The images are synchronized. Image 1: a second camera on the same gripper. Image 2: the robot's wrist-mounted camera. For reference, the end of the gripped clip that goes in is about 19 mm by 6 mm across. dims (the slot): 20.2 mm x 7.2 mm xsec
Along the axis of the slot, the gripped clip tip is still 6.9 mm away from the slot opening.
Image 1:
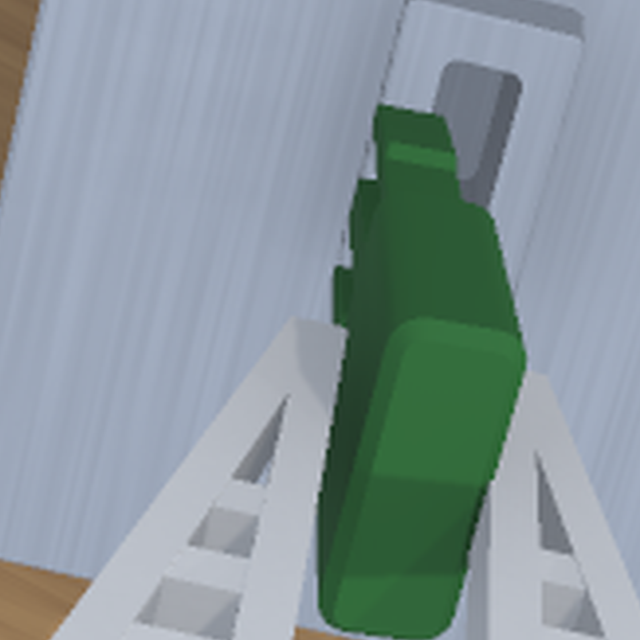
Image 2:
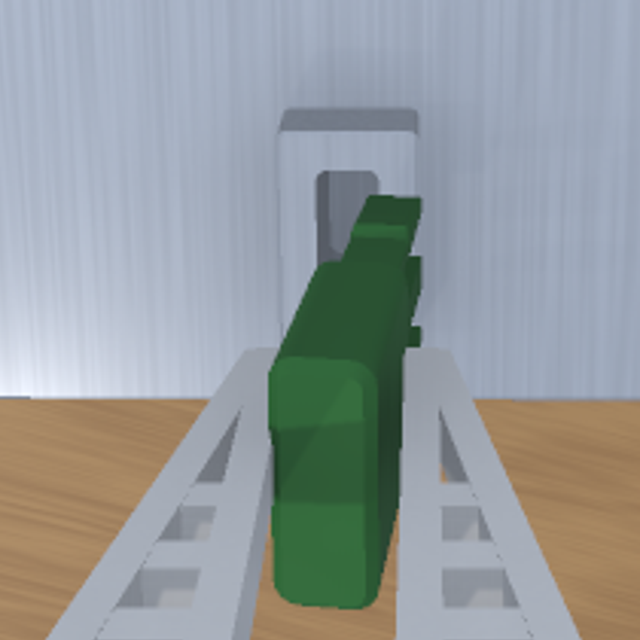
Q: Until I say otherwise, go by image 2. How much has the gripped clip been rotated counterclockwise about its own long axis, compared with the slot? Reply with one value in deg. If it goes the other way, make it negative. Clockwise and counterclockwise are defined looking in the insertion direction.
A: 0

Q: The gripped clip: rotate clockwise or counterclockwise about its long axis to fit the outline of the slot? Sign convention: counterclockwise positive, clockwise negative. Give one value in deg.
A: 0

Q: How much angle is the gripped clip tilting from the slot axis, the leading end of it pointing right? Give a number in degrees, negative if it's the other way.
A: 7

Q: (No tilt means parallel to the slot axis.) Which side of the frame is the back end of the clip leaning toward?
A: Left

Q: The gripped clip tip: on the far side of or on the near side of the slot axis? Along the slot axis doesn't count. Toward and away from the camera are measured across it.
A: Near side

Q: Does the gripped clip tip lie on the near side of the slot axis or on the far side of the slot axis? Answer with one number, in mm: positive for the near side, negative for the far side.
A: 2

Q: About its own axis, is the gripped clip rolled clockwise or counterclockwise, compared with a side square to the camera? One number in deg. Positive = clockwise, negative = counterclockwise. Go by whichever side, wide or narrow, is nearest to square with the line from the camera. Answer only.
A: -17

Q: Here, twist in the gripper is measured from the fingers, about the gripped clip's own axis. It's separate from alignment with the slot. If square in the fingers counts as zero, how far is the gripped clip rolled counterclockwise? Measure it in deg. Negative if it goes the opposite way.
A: 0
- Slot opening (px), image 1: (457, 170)
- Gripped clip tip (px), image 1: (387, 201)
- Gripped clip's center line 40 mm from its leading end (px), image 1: (420, 473)
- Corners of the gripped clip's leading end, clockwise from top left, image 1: (376, 102), (446, 116), (398, 296), (330, 284)
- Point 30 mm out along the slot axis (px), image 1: (445, 334)
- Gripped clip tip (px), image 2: (395, 268)
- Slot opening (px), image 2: (348, 252)
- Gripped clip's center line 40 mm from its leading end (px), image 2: (326, 477)
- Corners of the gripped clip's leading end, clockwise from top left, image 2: (367, 194), (422, 197), (422, 341), (368, 338)
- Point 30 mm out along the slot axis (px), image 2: (331, 388)
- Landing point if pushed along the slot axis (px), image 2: (396, 242)
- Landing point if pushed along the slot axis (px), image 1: (393, 169)
